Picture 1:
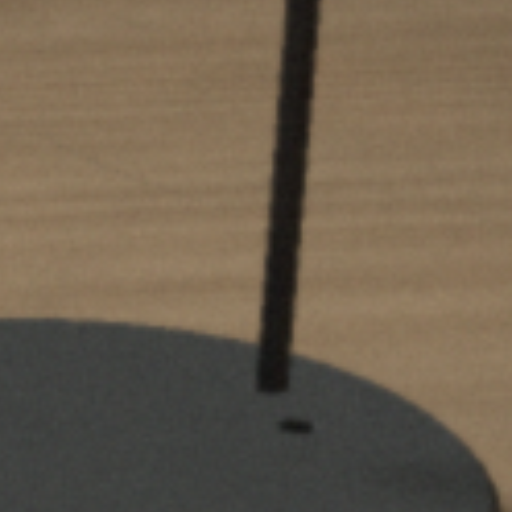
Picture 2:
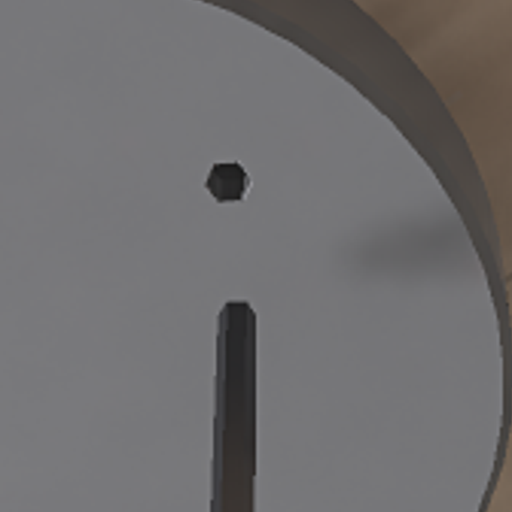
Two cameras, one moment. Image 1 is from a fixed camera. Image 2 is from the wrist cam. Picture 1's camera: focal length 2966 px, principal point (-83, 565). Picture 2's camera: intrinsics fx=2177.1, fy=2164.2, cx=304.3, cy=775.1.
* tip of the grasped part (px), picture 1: (271, 389)
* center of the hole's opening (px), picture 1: (298, 426)
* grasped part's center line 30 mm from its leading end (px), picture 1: (297, 69)
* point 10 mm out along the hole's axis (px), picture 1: (304, 327)
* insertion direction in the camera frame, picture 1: [0.00, 0.91, 0.42]
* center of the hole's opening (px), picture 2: (228, 182)
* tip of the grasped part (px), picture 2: (237, 314)
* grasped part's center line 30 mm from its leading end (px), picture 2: (232, 506)
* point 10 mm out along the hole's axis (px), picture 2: (225, 238)
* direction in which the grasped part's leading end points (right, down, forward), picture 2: [-0.01, -0.65, 0.76]
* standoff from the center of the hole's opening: 6.9 mm
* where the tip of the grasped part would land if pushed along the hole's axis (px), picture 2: (239, 275)
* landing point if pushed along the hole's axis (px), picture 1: (267, 458)
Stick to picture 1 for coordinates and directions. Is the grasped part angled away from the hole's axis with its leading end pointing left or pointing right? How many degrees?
left, 1 degree
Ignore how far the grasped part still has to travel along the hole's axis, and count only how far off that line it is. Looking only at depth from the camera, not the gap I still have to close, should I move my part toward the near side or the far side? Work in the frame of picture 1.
Toward the far side.
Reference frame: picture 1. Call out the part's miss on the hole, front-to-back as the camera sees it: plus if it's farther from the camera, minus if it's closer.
-8.4 mm
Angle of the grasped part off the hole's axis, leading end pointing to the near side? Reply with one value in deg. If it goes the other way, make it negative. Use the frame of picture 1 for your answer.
1
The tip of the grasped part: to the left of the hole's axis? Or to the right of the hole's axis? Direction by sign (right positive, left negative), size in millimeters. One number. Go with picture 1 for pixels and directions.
-2.7
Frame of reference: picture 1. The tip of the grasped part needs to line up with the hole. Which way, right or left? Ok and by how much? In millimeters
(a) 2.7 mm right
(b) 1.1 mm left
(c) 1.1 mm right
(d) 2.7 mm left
a
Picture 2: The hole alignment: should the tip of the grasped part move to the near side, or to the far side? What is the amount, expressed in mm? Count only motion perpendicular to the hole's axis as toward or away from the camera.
near side, 8.8 mm
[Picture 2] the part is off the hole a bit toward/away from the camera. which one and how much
away, 8.8 mm
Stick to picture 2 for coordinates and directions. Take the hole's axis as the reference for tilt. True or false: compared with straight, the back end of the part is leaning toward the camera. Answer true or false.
true
